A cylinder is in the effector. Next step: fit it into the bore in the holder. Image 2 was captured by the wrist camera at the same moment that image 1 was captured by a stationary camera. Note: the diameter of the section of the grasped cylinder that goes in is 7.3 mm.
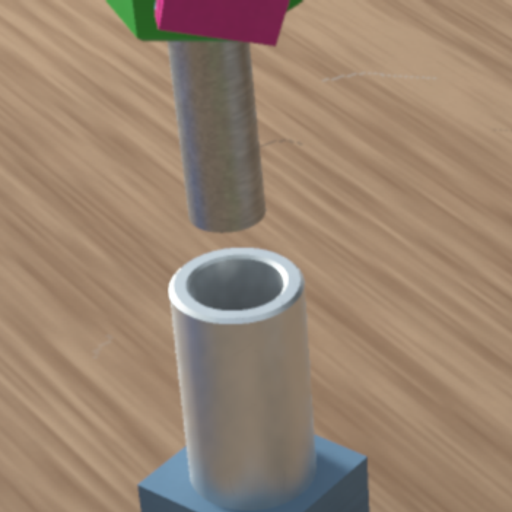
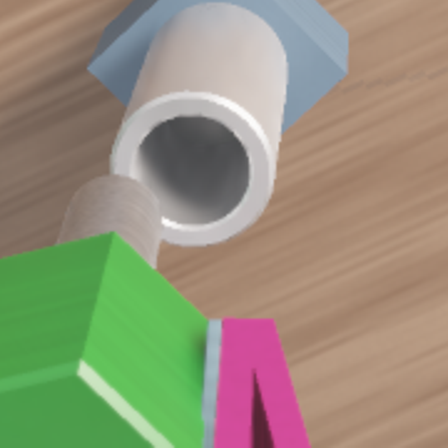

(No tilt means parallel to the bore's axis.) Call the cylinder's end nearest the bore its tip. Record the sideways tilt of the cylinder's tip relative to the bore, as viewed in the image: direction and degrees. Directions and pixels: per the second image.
Left, 2°

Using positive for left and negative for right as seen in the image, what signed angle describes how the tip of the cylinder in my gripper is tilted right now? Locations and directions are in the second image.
2°

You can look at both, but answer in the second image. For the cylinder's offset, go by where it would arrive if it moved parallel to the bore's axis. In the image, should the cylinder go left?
No

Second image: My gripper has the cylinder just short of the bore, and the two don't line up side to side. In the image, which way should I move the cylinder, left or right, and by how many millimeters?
Right, 4.7 mm
